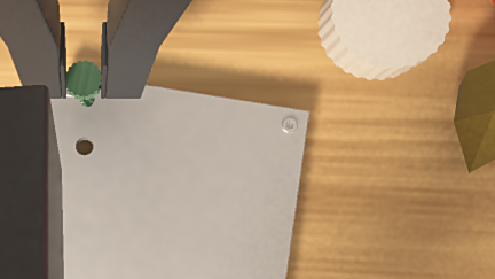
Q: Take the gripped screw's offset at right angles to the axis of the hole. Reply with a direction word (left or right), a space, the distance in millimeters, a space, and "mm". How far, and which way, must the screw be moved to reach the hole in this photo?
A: left 1.3 mm
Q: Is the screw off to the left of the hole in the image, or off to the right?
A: It's off to the right.
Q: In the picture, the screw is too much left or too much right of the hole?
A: Too much right
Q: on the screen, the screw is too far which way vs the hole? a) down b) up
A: b
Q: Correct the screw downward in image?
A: Yes
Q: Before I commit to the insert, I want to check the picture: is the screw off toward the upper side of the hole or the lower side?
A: It's off toward the upper side in the picture.
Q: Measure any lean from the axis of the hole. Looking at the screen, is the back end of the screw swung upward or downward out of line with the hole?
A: upward
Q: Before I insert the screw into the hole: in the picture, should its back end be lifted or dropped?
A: Dropped
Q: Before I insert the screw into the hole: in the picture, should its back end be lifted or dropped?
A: Dropped
